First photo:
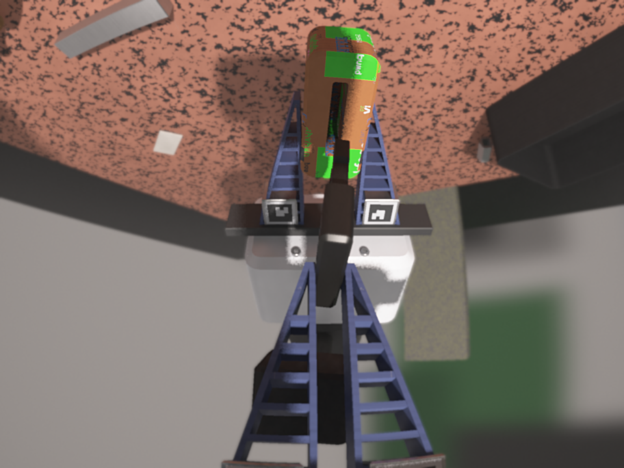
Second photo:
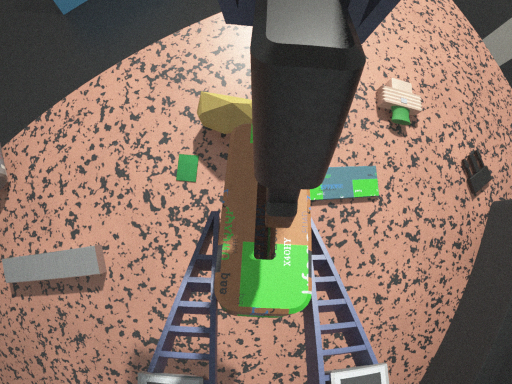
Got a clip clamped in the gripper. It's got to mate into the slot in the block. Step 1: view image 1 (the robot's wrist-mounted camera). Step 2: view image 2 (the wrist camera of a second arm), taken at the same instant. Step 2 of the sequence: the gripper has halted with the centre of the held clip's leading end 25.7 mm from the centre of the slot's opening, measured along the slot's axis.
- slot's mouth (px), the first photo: [335, 122]
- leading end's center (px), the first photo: [337, 175]
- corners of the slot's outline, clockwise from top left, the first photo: [332, 81], [349, 82], [338, 156], [324, 155]
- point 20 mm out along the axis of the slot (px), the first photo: [337, 157]
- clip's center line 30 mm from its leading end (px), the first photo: [331, 253]
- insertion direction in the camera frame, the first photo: [0.01, -0.81, 0.58]
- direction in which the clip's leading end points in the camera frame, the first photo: [0.10, -0.81, 0.58]
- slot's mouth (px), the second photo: [266, 199]
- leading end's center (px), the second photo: [279, 156]
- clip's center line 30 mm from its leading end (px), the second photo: [291, 21]
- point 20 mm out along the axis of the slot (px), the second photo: [276, 160]
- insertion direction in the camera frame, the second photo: [-0.08, 0.45, 0.89]
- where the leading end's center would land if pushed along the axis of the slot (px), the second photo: [265, 207]
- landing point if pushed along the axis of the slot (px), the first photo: [334, 127]

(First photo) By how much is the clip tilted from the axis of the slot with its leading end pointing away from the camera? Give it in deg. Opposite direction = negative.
0.6

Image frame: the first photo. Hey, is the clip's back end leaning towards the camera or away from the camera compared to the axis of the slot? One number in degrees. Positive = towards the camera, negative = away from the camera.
0.6

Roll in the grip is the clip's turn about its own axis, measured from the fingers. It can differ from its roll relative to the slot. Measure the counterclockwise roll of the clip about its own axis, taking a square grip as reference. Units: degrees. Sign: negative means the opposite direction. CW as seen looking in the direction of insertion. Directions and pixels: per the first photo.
0.0

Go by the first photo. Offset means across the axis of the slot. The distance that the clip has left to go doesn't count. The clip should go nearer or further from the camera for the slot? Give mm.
Nearer, 2.6 mm.

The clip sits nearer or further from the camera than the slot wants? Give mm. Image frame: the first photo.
Further, 2.6 mm.

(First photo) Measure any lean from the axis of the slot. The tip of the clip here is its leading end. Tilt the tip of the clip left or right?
Left

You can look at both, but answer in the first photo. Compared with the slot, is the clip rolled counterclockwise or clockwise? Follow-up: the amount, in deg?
0.0°

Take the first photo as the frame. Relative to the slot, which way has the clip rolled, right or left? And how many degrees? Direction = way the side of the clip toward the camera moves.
0.0°
